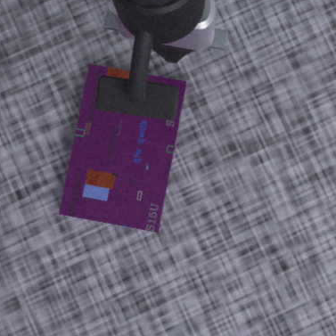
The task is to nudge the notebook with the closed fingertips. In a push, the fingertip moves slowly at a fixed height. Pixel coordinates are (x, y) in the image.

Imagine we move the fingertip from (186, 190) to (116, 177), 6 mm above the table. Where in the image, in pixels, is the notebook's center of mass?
(123, 148)

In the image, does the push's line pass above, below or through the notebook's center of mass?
Below it

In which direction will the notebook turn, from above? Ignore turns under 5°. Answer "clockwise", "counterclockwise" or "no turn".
clockwise
